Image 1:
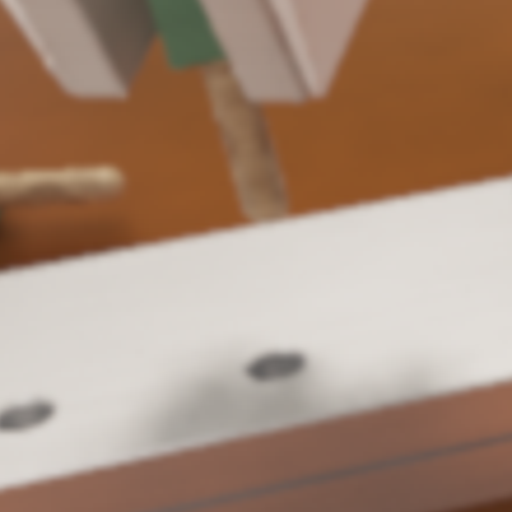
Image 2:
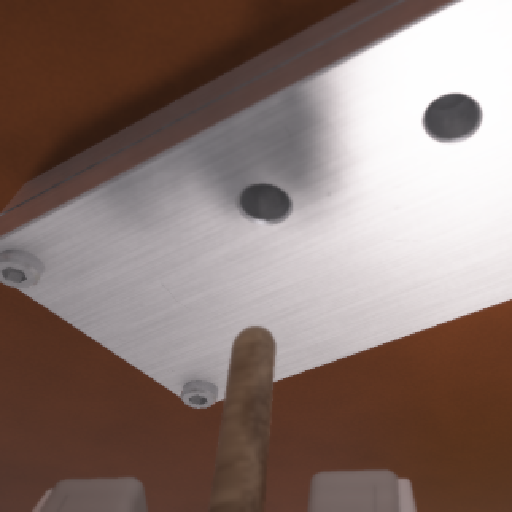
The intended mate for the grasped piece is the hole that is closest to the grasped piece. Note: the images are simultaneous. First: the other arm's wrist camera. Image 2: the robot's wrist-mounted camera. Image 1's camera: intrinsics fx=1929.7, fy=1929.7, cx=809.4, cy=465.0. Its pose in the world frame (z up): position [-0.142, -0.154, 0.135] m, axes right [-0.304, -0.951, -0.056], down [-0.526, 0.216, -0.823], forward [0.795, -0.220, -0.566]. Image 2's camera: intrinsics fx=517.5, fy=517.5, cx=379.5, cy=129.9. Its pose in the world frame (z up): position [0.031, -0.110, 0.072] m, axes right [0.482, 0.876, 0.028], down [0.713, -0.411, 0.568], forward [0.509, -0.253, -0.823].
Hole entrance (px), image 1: [276, 363]
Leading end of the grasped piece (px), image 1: [271, 223]
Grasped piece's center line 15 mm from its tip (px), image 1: [237, 105]
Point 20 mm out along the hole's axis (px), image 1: [239, 214]
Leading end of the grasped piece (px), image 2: [255, 329]
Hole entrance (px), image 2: [264, 204]
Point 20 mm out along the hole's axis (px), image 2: [236, 329]
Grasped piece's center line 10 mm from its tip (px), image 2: [247, 411]
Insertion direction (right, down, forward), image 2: [-0.03, -0.57, 0.82]
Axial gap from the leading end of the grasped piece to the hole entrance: 15 mm
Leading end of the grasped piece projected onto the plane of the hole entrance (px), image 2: [272, 240]
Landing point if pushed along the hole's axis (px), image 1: [297, 333]
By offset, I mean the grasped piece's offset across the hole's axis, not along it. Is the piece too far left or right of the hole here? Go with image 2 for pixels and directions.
right
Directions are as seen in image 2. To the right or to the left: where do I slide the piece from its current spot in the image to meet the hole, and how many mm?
To the left, 2 mm
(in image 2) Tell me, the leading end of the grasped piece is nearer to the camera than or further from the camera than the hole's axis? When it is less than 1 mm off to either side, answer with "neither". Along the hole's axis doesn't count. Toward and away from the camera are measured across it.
Further
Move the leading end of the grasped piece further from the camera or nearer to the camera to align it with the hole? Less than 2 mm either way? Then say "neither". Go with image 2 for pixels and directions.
Nearer
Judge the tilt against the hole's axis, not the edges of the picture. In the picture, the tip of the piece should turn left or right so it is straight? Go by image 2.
right
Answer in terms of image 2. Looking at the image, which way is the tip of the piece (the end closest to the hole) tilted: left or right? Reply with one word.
left
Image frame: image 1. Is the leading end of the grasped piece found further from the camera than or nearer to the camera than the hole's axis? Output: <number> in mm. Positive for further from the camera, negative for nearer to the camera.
6
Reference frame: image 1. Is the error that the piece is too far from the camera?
Yes
